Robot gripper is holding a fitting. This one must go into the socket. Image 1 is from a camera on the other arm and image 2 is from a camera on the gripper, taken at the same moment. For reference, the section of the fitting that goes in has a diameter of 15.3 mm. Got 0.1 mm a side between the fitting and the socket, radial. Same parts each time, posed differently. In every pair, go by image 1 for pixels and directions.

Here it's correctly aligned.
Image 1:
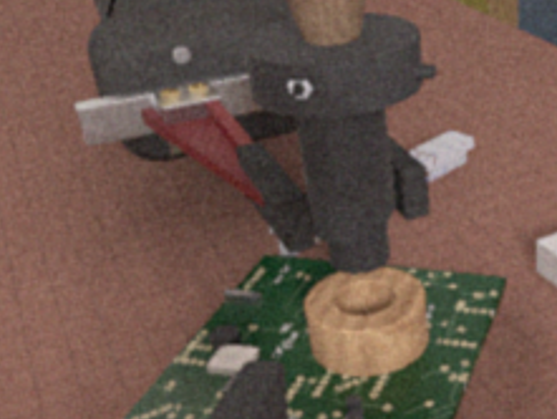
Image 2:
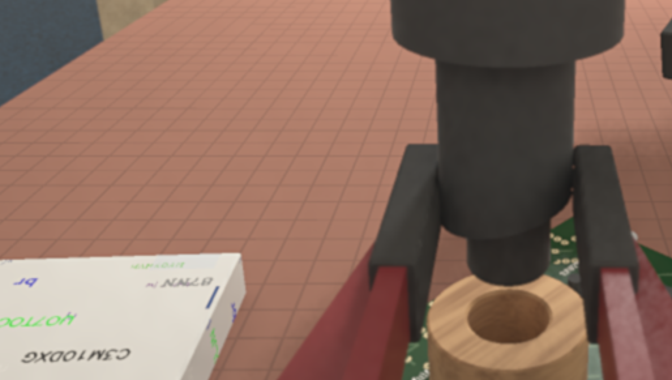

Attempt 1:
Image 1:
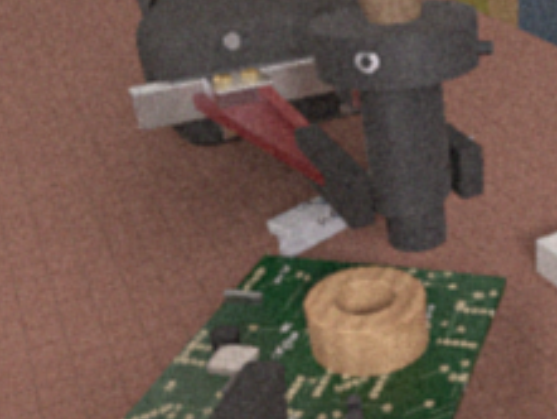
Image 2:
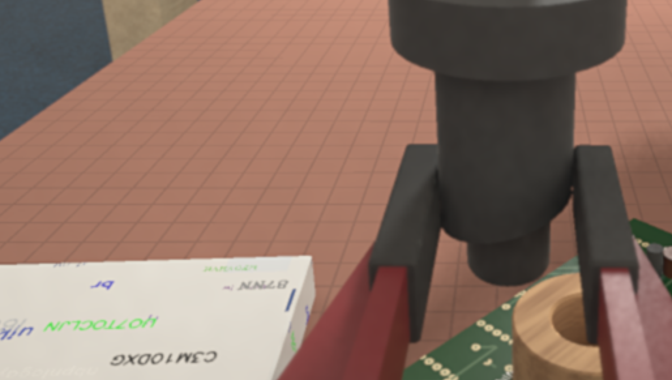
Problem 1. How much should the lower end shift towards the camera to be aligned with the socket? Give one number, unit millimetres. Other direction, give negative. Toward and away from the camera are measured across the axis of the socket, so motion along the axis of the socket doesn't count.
5.4

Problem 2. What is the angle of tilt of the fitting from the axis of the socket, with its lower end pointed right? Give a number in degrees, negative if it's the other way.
1

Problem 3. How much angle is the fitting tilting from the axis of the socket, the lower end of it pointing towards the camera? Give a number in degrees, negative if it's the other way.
3

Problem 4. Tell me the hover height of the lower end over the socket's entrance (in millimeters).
12.1

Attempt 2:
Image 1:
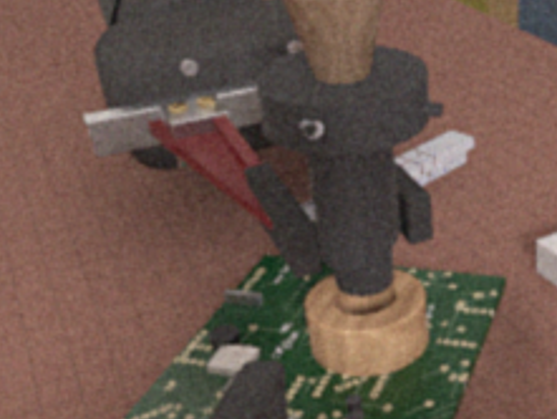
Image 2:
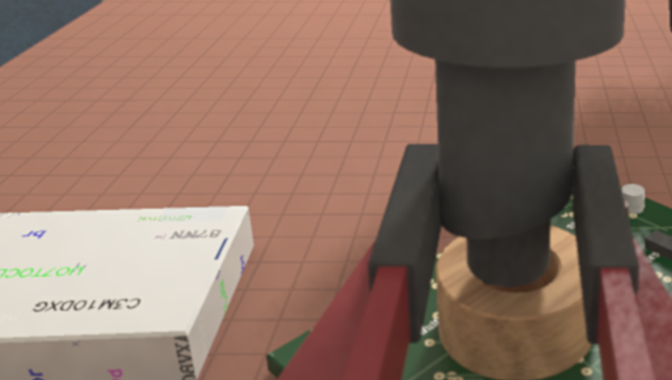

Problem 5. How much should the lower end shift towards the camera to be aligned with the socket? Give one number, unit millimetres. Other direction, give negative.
3.6

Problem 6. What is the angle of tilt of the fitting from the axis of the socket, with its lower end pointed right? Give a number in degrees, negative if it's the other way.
-1

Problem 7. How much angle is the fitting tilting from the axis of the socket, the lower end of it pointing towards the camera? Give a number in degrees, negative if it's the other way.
-2

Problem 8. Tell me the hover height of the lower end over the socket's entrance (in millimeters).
2.6
